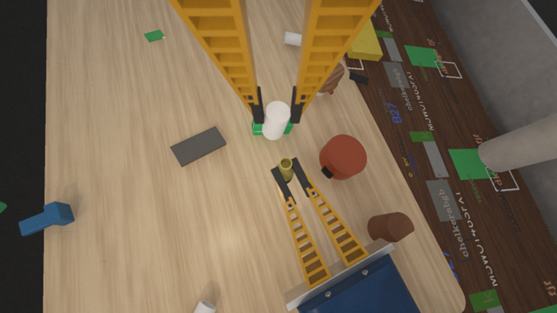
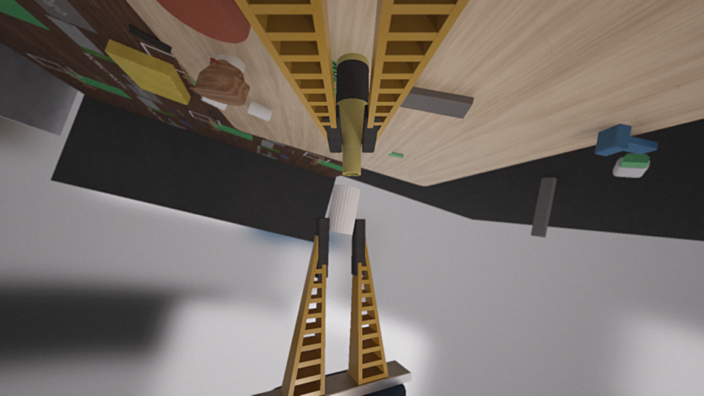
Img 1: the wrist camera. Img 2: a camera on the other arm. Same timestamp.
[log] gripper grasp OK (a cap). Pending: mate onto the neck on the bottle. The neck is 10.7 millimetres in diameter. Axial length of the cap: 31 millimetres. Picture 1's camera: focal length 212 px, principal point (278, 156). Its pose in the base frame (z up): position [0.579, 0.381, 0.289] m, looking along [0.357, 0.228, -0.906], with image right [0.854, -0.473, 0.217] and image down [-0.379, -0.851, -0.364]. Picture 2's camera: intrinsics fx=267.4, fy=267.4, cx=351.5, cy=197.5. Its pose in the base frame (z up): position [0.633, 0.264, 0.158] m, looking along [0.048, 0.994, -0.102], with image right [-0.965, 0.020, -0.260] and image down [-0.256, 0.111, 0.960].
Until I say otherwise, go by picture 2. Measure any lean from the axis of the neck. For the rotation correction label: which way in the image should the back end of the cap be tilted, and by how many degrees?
Right, 10°
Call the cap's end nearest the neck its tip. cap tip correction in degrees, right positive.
-10
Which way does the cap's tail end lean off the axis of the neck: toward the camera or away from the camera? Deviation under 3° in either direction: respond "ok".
ok
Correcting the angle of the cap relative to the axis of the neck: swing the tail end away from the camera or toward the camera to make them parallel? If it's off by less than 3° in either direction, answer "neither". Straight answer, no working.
neither
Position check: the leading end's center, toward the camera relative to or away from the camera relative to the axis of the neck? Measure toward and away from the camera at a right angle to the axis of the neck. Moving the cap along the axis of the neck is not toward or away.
away
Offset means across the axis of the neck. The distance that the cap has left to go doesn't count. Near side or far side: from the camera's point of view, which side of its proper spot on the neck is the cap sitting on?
Far side
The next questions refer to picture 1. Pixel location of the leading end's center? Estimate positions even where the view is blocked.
(272, 130)
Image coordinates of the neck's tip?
(285, 163)
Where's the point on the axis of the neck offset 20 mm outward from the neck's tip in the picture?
(286, 157)
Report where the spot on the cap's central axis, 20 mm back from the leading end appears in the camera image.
(276, 118)
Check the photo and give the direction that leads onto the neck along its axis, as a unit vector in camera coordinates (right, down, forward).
[0.00, 0.25, 0.97]
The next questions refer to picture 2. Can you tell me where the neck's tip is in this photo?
(351, 174)
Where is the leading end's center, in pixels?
(347, 187)
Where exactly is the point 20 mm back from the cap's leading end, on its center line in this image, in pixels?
(341, 216)
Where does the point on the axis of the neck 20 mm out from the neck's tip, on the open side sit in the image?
(351, 209)
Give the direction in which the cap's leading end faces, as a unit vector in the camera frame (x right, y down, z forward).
[0.18, -0.98, 0.13]
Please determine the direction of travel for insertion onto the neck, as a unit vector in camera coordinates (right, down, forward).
[0.01, -0.99, 0.12]
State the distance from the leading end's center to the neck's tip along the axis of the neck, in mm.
3.1 mm
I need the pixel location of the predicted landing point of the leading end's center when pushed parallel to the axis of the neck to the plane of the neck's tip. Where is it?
(347, 183)
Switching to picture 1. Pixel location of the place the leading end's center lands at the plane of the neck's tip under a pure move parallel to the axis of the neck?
(272, 131)
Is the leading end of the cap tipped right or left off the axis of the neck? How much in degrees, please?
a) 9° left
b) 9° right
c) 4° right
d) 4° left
a
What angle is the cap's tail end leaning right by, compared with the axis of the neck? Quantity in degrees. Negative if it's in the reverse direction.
9
